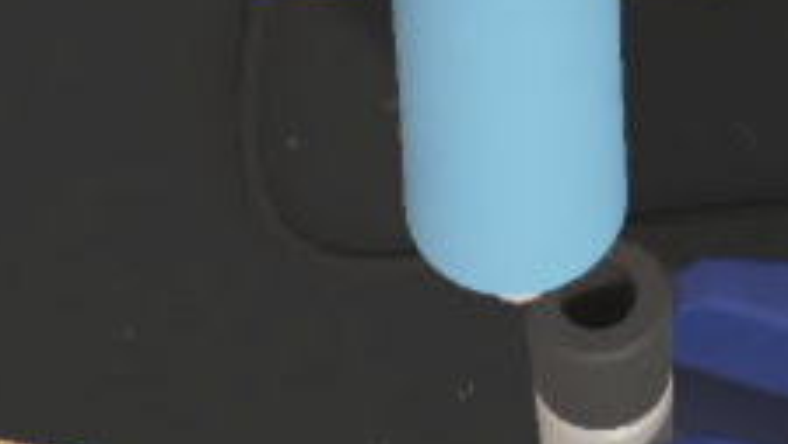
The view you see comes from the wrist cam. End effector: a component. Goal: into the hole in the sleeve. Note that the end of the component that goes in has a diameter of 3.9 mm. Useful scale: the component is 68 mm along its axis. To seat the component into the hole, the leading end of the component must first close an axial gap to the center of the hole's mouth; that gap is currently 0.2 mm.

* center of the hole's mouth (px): (597, 294)
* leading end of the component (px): (519, 272)
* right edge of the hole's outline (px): (637, 290)
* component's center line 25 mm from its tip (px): (506, 19)
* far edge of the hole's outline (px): (593, 260)
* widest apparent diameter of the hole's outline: 80 px
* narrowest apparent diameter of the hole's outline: 70 px
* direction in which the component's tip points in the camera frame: [0.14, 0.34, 0.93]
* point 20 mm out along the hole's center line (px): (585, 102)
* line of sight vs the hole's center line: 28 deg
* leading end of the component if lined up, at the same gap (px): (597, 292)
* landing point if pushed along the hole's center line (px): (519, 274)

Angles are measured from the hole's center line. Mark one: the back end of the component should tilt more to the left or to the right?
left

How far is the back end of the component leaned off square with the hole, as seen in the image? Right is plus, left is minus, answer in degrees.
2°

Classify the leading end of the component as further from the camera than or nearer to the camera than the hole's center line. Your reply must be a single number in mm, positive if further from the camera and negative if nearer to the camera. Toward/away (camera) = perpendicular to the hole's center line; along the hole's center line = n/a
+1.8
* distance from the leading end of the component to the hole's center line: 4.6 mm
